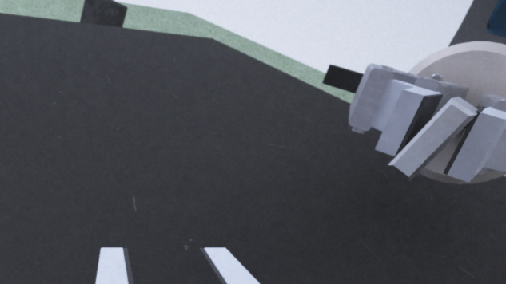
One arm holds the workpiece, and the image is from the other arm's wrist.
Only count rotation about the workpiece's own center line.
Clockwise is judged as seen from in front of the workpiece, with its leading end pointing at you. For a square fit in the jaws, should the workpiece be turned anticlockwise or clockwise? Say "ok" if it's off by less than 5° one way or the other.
anticlockwise

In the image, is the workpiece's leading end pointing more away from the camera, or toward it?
toward

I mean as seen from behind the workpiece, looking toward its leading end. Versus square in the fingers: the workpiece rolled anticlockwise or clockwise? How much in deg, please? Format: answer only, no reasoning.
17° anticlockwise

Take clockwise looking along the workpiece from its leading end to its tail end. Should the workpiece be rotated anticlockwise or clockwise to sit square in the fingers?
anticlockwise
